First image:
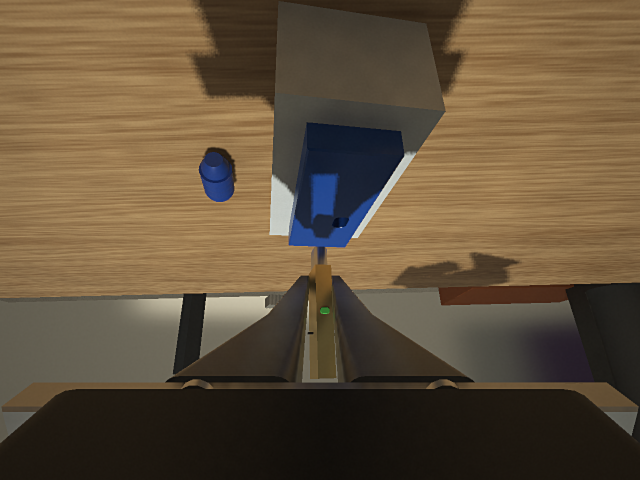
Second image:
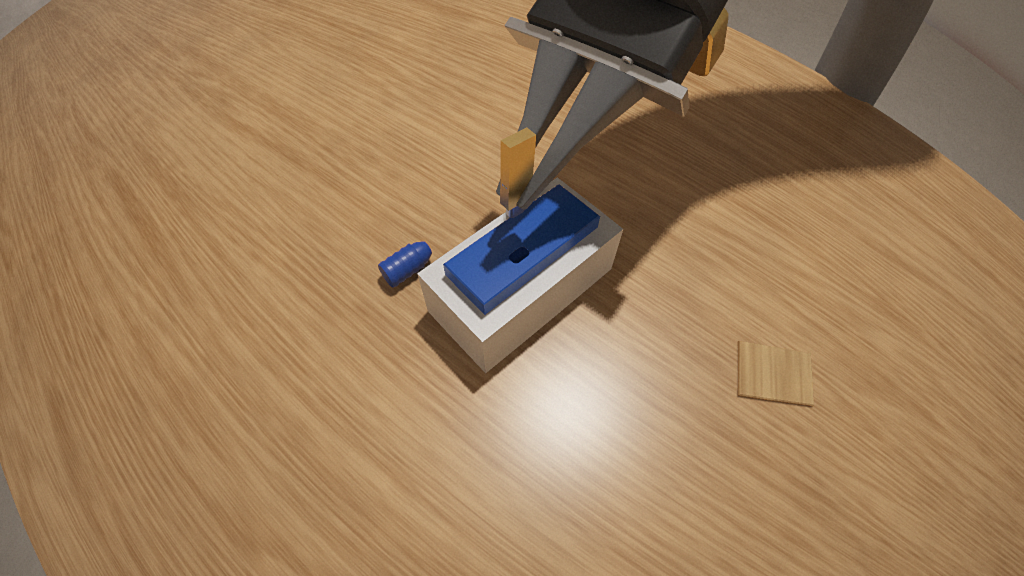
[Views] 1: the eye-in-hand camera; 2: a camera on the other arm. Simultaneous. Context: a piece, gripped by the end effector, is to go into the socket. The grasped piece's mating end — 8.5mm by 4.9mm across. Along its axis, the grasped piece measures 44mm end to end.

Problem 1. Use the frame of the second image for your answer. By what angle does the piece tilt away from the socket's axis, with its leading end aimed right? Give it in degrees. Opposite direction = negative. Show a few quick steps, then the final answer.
Leading end at (515, 211)
30 mm back along its center line: (517, 163)
If it were straight, that would be at (516, 163)
The difference has a component of 1.0 px right
At about 2.52 px/mm, that's 1.0 / 2.52 = 0.4 mm
Its rear end leans asin(0.4 / 30) = 1° that way, so its leading end points left
So: -1

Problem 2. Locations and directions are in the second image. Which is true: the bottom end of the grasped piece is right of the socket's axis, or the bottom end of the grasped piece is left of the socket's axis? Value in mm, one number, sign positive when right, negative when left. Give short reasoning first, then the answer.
Leading end at (515, 211), socket at (519, 254)
Gap along the axis ≈ 15.2 mm
Pushed straight in, it lands at (514, 232)
Its miss has a component of 4.9 px left
Scale that way ≈ 2.17 px/mm
Offset = 4.9 / 2.17 = 2.3 mm
So: -2.3

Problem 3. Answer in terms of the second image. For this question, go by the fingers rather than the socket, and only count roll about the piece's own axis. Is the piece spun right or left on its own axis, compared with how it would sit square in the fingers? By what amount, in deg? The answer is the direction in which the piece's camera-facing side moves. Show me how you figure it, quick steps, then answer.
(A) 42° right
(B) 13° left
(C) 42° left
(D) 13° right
Across its leading end, its midline runs from (508, 216) to (522, 207)
Square in the fingers, that would run from (509, 217) to (520, 206)
So it's rolled about 13° left
So: B

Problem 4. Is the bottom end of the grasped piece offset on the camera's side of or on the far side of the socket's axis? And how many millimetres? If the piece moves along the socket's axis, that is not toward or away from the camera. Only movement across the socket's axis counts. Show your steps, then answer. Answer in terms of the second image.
The second image: leading end at (515, 211), socket at (519, 254)
The first image: leading end at (318, 250), socket at (340, 222)
Let g be the gap along the axis, d the offset away from the second image's camera, and s the offset to the right in the second image
s ≈ -2.3 mm
In the second image it looks 19.1 mm out along the axis: 0.58 g + 0.82 d + 0.01 s = 19.1
In the first image it looks 9.8 mm out along the axis: 0.91 g - 0.36 d - 0.23 s = 9.8
Solving: g = 15.2 mm, d = 12.6 mm
So: far side, 12.6 mm
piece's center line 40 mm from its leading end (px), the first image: (322, 366)
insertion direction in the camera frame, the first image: [-0.02, -0.93, 0.38]
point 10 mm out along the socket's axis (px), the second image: (519, 241)
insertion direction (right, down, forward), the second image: [-0.01, 0.52, 0.85]
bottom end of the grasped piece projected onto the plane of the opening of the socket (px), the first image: (317, 213)

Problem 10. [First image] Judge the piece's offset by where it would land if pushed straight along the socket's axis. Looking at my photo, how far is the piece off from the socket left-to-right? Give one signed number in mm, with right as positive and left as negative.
-9.0 mm

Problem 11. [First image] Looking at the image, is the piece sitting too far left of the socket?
Yes
